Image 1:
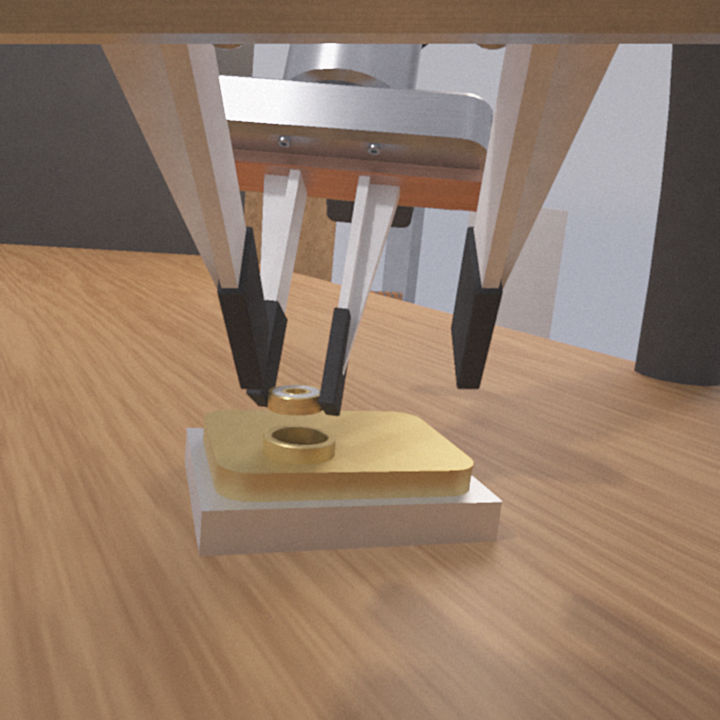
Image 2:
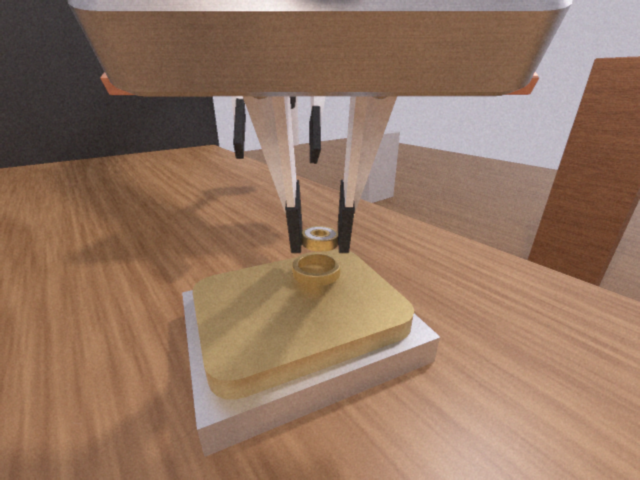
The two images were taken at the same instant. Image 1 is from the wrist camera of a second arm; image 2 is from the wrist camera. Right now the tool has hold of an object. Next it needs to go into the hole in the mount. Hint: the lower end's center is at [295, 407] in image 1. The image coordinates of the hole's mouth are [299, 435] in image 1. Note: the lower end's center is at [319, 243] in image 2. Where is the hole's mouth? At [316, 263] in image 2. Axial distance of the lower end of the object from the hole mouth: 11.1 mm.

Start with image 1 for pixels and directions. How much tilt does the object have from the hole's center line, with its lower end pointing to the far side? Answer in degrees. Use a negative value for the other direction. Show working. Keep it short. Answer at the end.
Lower end at [295, 407]
10 mm back along its center line: [296, 381]
If it were straight, that would be at [297, 381]
The difference has a component of 0.0 px to the near side
At about 0.64 px/mm, that's 0.0 / 0.64 = 0.0 mm
Its top leans asin(0.0 / 10) = 0° that way
Final answer: 0
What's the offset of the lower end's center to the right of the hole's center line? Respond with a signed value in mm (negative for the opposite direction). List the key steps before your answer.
Lower end at [295, 407], hole at [299, 435]
Gap along the axis ≈ 11.1 mm
Pushed straight in, it lands at [293, 437]
Its miss has a component of 6.2 px left
Scale that way ≈ 2.72 px/mm
Offset = 6.2 / 2.72 = 2.3 mm
Final answer: -2.3
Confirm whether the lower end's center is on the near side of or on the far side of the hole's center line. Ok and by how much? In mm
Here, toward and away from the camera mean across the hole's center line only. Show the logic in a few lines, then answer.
Image 1: lower end at [295, 407], hole at [299, 435]
Image 2: lower end at [319, 243], hole at [316, 263]
Let g be the gap along the axis, d the offset away from image 1's camera, and s the offset to the right in image 1
s ≈ -2.3 mm
In image 1 it looks 9.9 mm out along the axis: 0.95 g + 0.3 d = 9.9
In image 2 it looks 11.0 mm out along the axis: 0.86 g - 0.5 d - 0.09 s = 11.0
Solving: g = 11.2 mm, d = -2.4 mm
Final answer: 2.4 mm to the near side
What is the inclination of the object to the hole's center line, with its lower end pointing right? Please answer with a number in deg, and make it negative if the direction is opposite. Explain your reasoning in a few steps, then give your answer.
Lower end at [295, 407]
10 mm back along its center line: [296, 381]
If it were straight, that would be at [297, 381]
The difference has a component of 1.5 px left
At about 2.78 px/mm, that's 1.5 / 2.78 = 0.5 mm
Its top leans asin(0.5 / 10) = 3° that way, so its lower end points right
Final answer: 3
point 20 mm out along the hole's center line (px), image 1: [304, 383]
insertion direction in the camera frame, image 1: [-0.09, 0.98, 0.19]
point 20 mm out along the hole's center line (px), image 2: [316, 230]
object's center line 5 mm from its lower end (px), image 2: [320, 235]
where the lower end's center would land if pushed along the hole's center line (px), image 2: [319, 260]
